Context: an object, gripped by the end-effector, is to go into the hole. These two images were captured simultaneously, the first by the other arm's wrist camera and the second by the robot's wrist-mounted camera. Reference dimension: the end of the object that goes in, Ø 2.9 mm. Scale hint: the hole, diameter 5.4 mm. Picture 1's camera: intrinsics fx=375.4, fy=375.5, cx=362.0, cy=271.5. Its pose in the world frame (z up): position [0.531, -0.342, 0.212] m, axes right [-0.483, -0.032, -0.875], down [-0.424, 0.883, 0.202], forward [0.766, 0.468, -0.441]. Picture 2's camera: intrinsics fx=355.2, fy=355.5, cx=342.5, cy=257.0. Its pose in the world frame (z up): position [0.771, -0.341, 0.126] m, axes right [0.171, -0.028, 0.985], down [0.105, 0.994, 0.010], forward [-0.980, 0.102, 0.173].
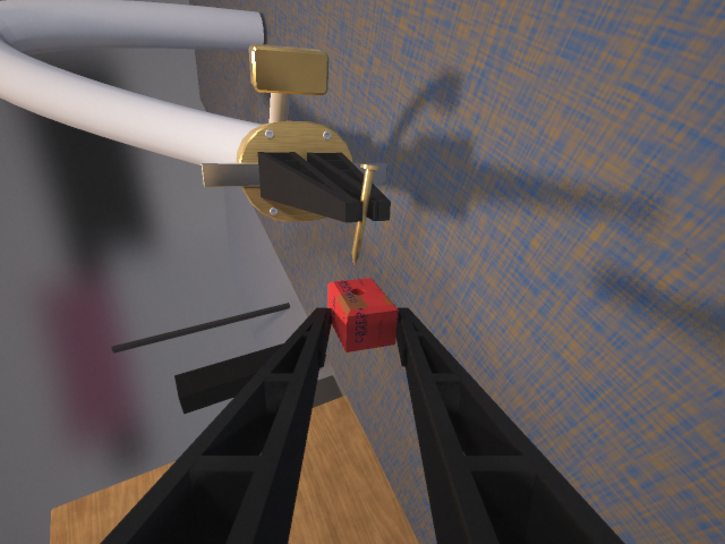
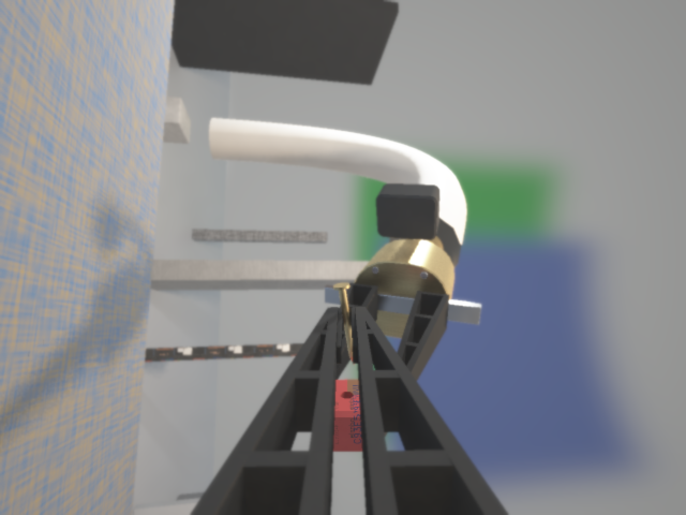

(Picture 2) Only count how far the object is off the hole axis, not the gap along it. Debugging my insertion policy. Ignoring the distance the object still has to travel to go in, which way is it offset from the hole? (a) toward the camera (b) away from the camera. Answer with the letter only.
b
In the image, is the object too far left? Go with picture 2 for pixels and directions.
No
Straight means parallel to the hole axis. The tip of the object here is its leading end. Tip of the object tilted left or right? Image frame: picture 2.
Right
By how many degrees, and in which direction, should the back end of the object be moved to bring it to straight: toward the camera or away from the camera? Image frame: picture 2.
2°, away from the camera
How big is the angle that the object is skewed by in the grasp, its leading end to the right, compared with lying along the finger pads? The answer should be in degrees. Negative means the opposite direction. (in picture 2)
8
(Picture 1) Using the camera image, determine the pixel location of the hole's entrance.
[358, 291]
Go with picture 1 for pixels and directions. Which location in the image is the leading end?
[354, 265]
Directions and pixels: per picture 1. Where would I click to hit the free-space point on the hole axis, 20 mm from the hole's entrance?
[360, 240]
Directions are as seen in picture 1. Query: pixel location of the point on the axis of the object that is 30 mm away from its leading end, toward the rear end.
[368, 178]
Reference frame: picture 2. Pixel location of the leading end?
[353, 364]
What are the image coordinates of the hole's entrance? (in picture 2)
[346, 394]
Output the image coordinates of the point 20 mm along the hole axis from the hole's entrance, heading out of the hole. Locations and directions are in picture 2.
[346, 348]
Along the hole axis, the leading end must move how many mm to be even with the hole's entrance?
11.9 mm
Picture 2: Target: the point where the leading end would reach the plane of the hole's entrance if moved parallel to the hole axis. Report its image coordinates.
[354, 391]
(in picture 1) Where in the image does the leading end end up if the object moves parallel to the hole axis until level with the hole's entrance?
[352, 295]
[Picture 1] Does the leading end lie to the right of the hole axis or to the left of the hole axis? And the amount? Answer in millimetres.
Left, 2.0 mm
